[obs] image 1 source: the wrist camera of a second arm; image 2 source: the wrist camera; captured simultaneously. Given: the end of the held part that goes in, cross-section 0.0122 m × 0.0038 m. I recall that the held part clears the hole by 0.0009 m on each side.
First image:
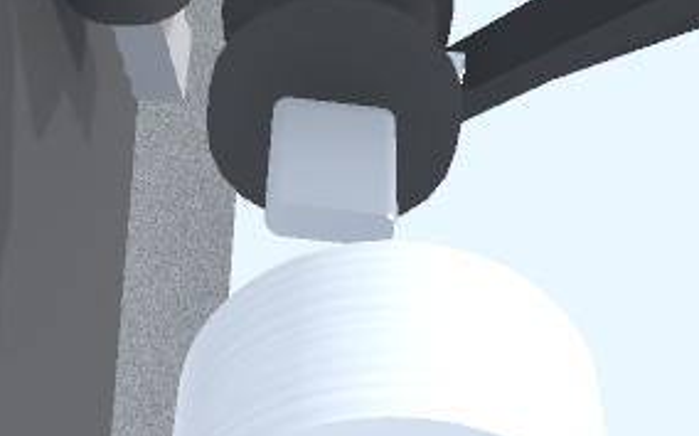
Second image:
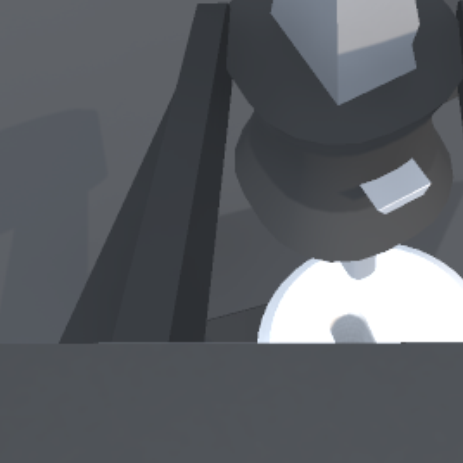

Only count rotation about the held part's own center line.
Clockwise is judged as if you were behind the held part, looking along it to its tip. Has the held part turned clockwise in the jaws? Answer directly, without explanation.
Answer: no
